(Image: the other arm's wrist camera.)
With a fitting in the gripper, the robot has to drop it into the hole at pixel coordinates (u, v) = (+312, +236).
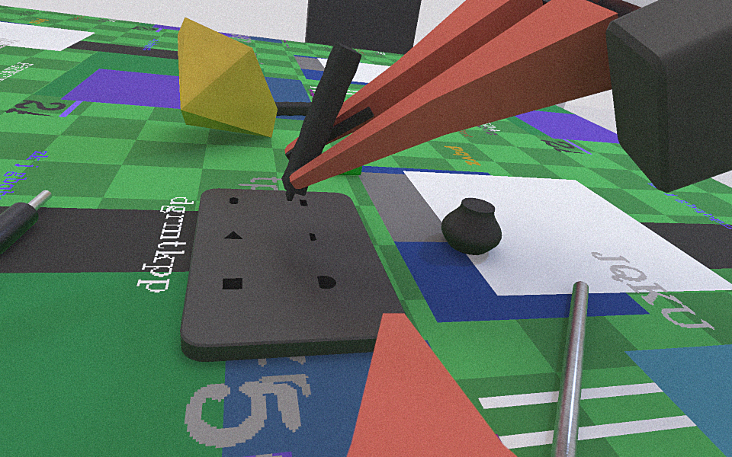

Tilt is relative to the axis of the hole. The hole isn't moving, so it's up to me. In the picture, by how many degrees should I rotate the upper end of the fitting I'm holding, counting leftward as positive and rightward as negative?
16°
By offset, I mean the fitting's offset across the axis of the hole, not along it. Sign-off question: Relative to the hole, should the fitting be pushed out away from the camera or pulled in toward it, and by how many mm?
Out away from the camera, 2 mm
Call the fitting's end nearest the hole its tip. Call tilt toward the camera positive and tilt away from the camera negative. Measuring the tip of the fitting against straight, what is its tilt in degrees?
+3°
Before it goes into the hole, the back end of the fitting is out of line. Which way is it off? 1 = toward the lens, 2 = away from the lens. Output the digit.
2
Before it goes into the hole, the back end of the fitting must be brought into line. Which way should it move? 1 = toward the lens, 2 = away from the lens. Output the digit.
1
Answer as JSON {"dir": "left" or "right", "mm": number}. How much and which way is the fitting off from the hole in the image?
{"dir": "left", "mm": 11}
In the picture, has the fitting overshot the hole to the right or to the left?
It has overshot to the left.
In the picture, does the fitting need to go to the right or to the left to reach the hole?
It needs to go to the right.
